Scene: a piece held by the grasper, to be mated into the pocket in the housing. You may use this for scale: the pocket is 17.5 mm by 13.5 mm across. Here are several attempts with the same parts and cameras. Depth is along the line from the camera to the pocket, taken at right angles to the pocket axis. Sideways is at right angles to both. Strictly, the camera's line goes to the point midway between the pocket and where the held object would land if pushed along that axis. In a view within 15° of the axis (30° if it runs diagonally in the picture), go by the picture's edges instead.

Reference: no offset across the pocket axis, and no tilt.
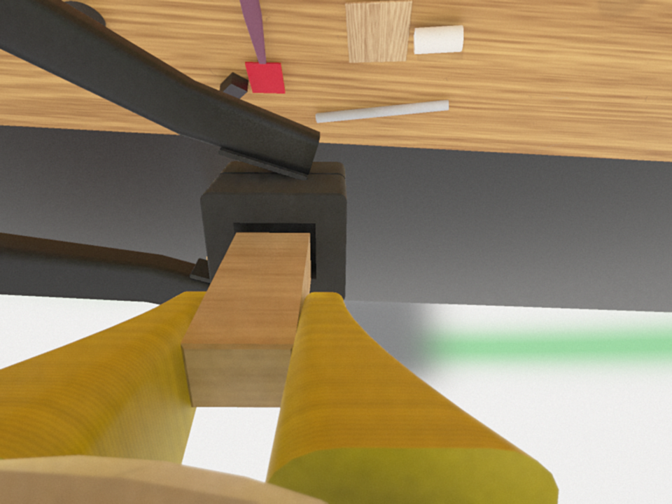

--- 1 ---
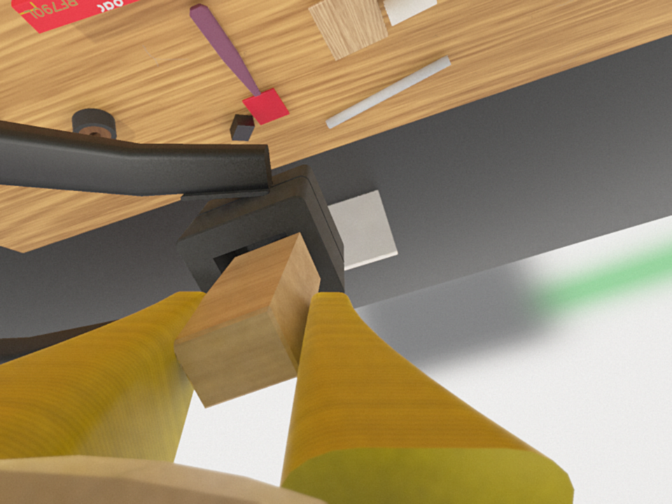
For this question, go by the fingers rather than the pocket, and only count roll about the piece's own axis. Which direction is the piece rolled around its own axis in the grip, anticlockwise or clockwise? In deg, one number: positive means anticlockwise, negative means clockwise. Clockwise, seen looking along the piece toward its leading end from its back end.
22

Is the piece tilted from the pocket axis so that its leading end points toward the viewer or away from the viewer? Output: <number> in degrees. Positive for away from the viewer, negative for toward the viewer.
7

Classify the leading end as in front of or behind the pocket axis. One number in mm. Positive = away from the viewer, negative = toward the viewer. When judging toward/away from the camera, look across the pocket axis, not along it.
-3.2

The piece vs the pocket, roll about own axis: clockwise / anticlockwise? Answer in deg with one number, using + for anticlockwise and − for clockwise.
1

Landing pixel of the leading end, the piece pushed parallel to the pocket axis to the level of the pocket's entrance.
[279, 262]

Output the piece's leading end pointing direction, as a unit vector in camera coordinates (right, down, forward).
[0.03, -0.29, 0.96]

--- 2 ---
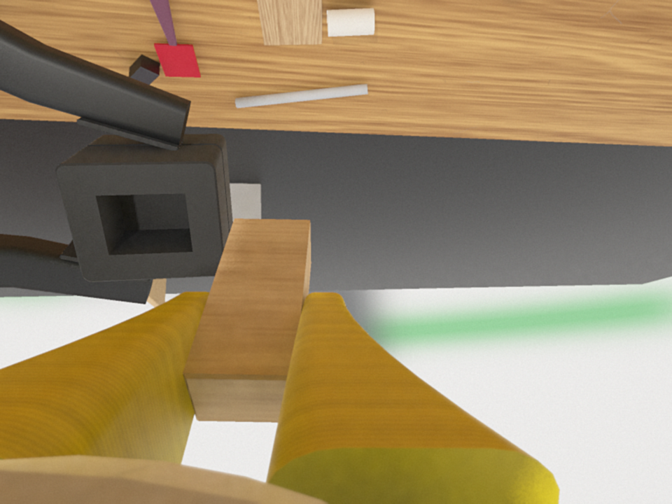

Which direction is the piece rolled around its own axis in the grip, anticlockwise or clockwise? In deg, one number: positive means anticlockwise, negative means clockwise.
-1

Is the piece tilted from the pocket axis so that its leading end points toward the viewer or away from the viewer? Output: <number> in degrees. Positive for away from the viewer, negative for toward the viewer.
-13

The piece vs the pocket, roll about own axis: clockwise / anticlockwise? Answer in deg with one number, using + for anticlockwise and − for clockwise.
1

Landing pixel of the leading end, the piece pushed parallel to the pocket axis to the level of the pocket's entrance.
[274, 229]

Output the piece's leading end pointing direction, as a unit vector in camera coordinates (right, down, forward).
[0.01, -0.61, 0.79]
